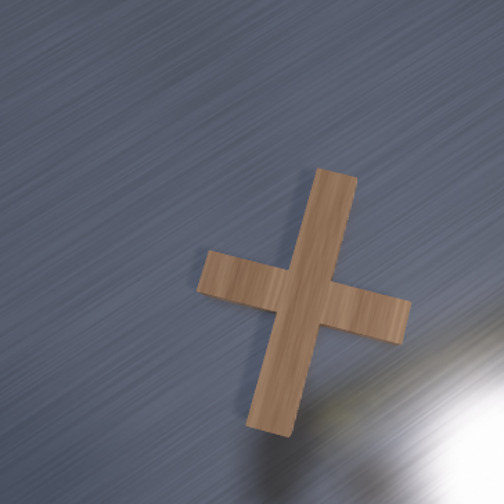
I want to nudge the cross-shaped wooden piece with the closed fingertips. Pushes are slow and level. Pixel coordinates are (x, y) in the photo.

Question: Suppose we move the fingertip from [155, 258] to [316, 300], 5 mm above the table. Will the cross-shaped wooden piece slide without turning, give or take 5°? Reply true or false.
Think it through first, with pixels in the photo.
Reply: In the photo, it goes mostly right.
The center of mass is at [304, 298].
The push's line passes through the center of mass.
Pushing right, through the center of mass, slides it with almost no turn.
Answer: true
